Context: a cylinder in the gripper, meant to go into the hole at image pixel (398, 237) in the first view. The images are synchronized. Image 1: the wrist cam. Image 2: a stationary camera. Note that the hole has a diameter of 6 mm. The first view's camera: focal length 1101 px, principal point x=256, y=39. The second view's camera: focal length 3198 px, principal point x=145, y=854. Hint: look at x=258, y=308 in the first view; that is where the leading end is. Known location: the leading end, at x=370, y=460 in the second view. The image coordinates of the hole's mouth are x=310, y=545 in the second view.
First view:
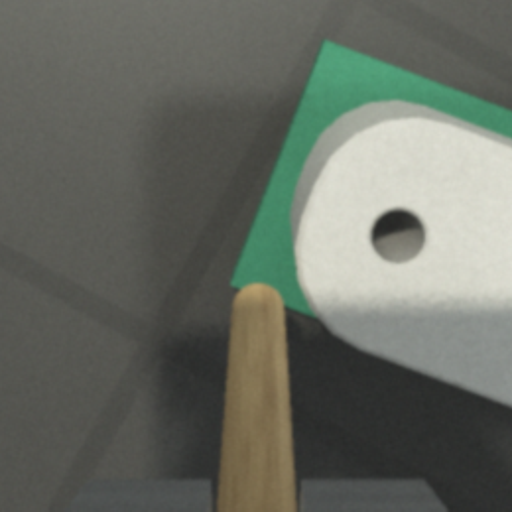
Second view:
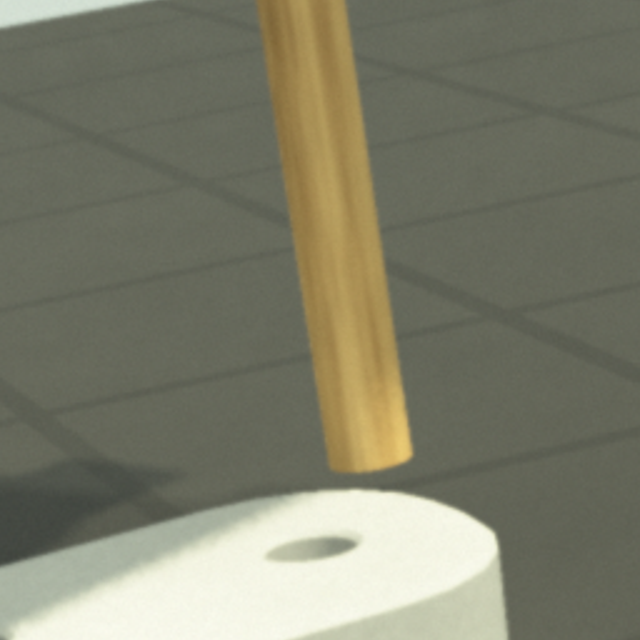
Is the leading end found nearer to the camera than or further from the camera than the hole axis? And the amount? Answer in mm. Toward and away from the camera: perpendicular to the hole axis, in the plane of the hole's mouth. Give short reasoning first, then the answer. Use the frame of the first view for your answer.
The first view: leading end at x=258, y=308, hole at x=398, y=237
The second view: leading end at x=370, y=460, hole at x=310, y=545
Let g be the gap along the axis, d the offset away from the first view's camera, and s the offset to the right in the first view
s ≈ -16.9 mm
In the first view it looks -0.6 mm out along the axis: 0.26 g + 0.93 d + 0.25 s = -0.6
In the second view it looks 5.1 mm out along the axis: 0.96 g + 0.14 d - 0.26 s = 5.1
Solving: g = 0.2 mm, d = 3.8 mm
=> 3.8 mm further
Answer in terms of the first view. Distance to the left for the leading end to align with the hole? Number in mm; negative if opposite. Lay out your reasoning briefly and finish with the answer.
Leading end at x=258, y=308, hole at x=398, y=237
Gap along the axis ≈ 0.3 mm
Pushed straight in, it lands at x=258, y=307
Its miss has a component of 153.4 px to the left
Scale that way ≈ 9.1 px/mm
Offset = 153.4 / 9.1 = 16.9 mm
=> -16.9
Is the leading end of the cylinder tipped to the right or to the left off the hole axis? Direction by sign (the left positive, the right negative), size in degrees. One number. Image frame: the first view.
-1
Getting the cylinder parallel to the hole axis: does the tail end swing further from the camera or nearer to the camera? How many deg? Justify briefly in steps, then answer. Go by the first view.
If it were straight, the cylinder would be seen about 17° from end-on
It's seen about 19° from end-on
Its tail end leans 19 - 17 = 2° further from the camera, so its leading end points nearer to the camera
=> 2° nearer
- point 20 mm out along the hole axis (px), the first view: x=426, y=288
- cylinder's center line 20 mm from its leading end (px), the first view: x=257, y=382
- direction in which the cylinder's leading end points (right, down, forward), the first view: [0.00, -0.10, 1.00]
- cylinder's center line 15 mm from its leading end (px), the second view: x=337, y=242
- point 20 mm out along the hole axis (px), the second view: x=269, y=232
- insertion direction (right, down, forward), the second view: [0.14, 0.92, 0.38]
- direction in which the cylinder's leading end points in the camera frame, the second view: [0.17, 0.92, 0.34]
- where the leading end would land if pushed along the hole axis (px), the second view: x=371, y=464
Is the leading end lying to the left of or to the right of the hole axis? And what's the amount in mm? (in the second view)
4.6 mm right
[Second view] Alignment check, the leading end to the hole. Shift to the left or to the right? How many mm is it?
4.6 mm left
